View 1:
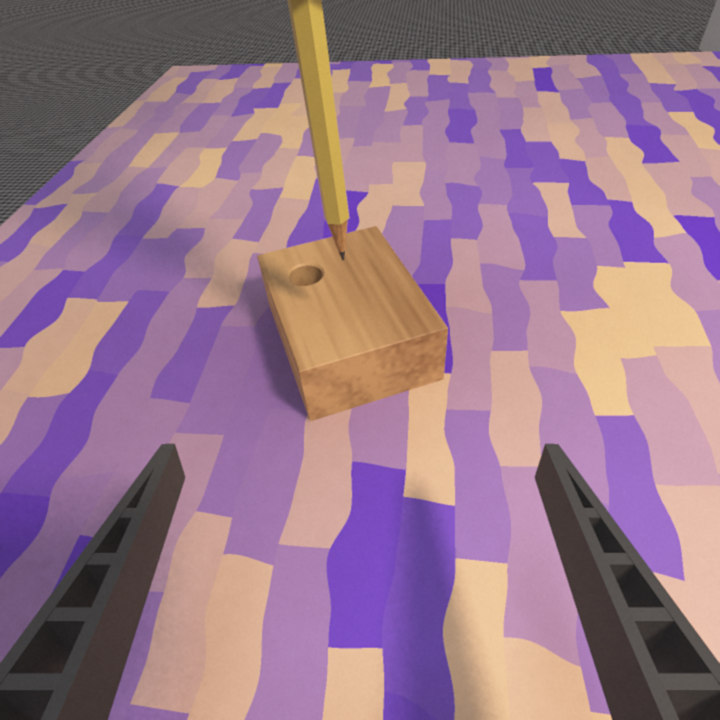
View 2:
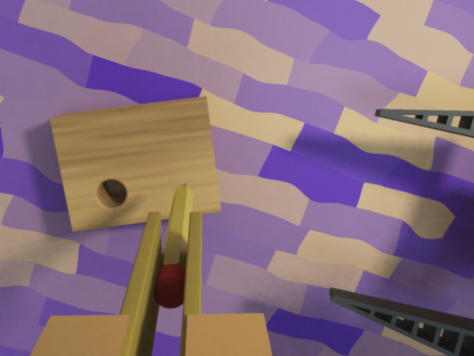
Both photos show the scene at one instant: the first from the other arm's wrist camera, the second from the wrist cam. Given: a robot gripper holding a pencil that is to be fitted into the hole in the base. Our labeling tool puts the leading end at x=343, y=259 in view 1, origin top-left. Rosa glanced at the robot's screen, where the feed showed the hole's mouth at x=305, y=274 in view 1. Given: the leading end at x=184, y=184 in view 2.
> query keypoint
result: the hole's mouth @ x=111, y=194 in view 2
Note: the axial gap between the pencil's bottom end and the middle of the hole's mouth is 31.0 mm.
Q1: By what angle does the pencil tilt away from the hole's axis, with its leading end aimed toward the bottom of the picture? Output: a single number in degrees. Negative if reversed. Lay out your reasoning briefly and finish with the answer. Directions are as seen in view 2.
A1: Leading end at x=184, y=184
50 mm back along its center line: x=179, y=222
If it were straight, that would be at x=179, y=217
The difference has a component of 5.7 px toward the bottom of the picture
At about 2.85 px/mm, that's 5.7 / 2.85 = 2.0 mm
Its back end leans asin(2.0 / 50) = 2° that way, so its leading end points toward the top of the picture
Answer: -2
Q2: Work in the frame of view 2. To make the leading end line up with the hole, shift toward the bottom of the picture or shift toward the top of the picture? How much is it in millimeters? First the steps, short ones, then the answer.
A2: Leading end at x=184, y=184, hole at x=111, y=194
Gap along the axis ≈ 31.0 mm
Pushed straight in, it lands at x=187, y=170
Its miss has a component of 22.3 px toward the top of the picture
Scale that way ≈ 1.96 px/mm
Offset = 22.3 / 1.96 = 11.4 mm
Answer: 11.4 mm down
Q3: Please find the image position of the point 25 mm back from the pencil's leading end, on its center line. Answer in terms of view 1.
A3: x=332, y=191
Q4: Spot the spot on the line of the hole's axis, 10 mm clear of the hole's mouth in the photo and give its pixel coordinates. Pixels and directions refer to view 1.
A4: x=302, y=254
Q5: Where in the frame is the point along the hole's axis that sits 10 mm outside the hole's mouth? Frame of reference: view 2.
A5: x=107, y=199
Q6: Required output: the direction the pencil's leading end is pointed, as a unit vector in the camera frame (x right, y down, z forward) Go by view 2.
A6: [-0.08, -0.26, 0.96]
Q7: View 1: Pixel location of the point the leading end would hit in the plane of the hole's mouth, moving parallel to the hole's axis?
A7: x=350, y=327
